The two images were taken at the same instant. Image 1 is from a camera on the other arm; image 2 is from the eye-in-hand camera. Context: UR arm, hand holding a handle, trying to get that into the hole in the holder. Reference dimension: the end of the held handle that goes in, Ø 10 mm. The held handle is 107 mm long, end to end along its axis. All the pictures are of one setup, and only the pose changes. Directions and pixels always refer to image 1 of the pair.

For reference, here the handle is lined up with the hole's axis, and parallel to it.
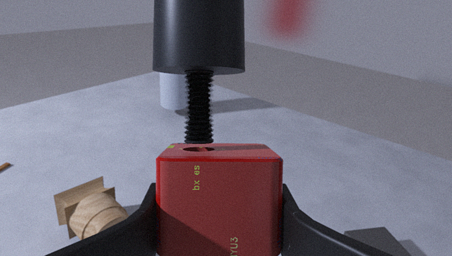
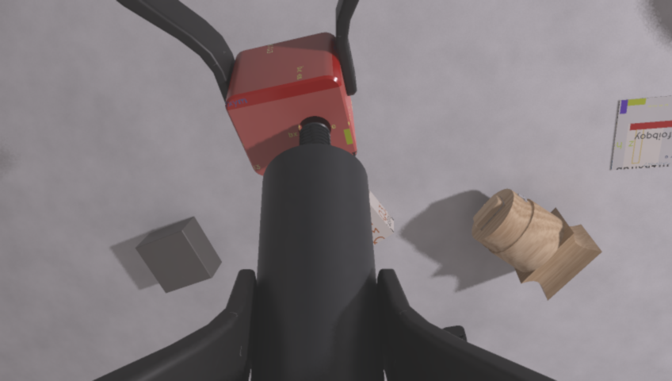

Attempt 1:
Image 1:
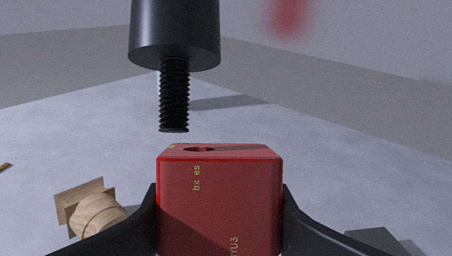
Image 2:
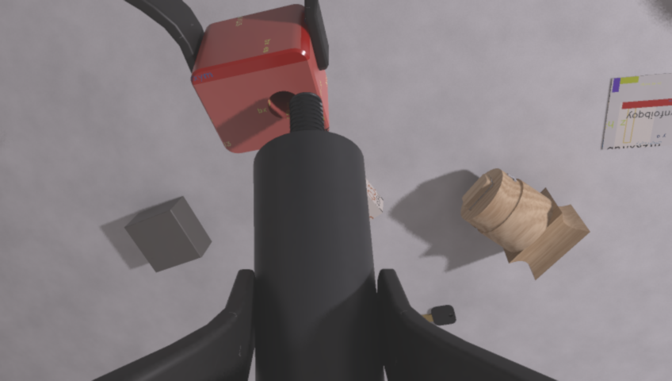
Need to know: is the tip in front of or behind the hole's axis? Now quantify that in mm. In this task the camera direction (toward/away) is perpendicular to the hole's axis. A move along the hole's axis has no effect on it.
in front, 2.7 mm
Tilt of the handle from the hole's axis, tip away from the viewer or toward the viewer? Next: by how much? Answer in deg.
toward, 10 deg
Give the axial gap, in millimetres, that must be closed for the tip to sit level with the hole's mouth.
5.9 mm

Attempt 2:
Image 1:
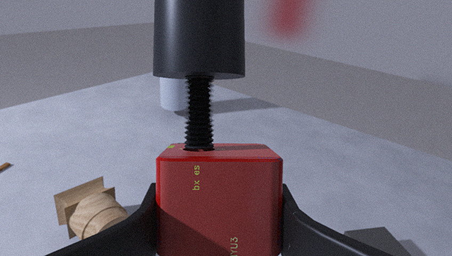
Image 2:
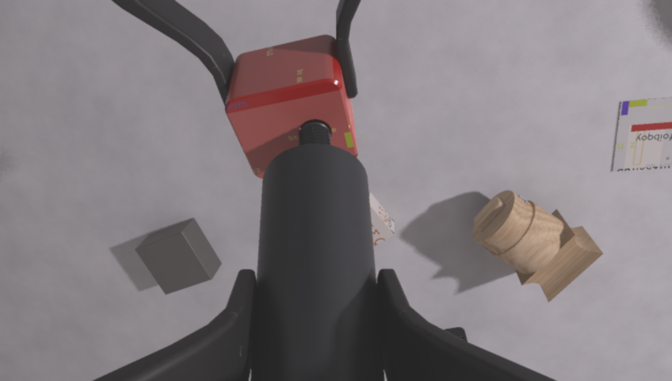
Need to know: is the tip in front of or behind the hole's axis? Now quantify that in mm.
0.0 mm
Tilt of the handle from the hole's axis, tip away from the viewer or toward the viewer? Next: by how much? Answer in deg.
0 deg
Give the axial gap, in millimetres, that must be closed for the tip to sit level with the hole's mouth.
0.6 mm

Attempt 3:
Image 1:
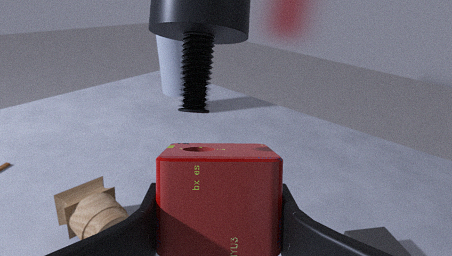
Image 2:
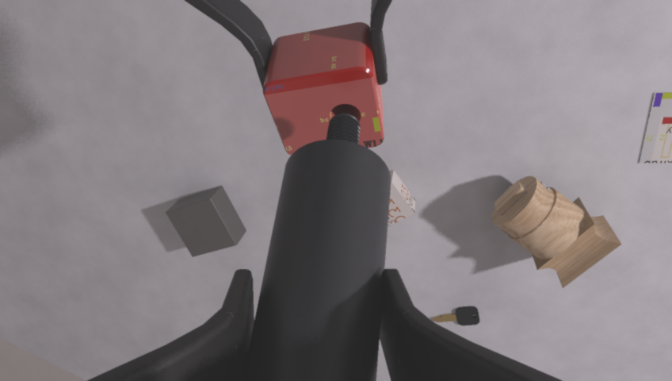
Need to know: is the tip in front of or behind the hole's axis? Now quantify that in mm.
in front, 6.3 mm
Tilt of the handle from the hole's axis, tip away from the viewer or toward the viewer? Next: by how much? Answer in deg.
away, 1 deg
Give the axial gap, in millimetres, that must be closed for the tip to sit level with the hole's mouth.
12.3 mm

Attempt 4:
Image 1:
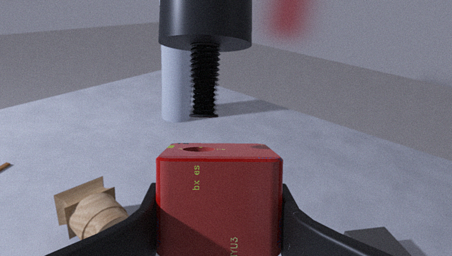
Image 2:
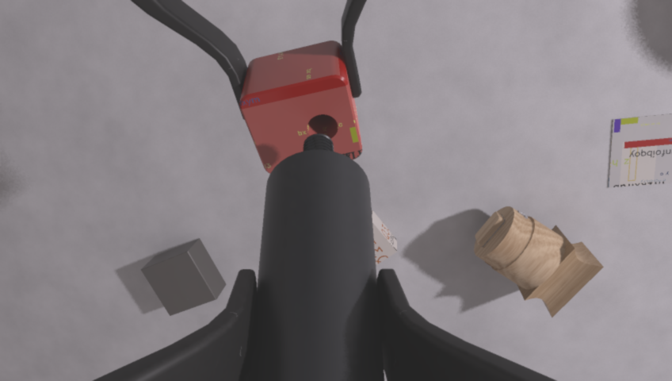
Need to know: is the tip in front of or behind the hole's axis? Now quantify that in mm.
in front, 0.5 mm
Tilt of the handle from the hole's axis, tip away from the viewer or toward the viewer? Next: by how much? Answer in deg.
0 deg
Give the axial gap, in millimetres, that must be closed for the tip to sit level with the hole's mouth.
10.6 mm

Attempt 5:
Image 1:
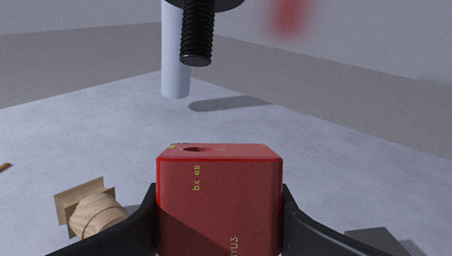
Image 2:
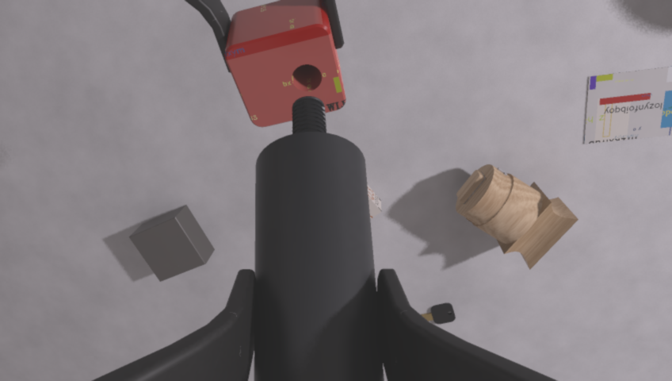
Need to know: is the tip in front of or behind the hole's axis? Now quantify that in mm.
in front, 5.8 mm
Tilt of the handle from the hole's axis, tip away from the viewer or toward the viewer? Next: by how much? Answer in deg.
toward, 11 deg
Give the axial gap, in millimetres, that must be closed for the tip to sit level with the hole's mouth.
27.2 mm
